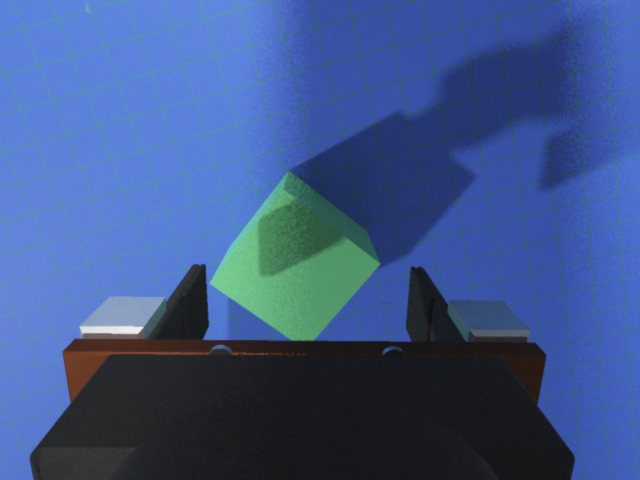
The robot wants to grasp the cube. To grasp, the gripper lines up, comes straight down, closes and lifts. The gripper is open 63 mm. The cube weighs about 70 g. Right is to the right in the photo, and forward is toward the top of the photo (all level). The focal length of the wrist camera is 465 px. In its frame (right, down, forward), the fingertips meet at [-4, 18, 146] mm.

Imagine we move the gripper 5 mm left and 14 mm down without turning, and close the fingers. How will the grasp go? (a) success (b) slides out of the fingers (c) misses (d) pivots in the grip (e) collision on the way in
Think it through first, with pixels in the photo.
Open fingertips: [200, 280] and [384, 282]
Their height above the table: 46 mm
Way in: clear.
Between the pads: nothing. They close 3 mm short of it.
Answer: c
